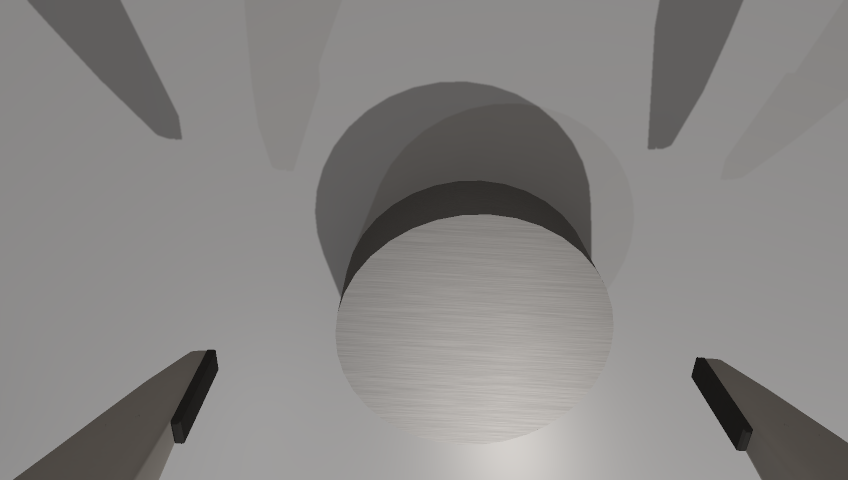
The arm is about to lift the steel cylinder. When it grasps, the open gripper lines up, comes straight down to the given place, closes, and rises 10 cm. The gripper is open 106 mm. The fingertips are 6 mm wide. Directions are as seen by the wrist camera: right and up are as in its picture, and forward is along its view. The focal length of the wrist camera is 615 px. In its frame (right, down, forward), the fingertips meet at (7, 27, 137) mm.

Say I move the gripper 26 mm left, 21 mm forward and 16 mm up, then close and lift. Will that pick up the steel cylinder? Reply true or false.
false
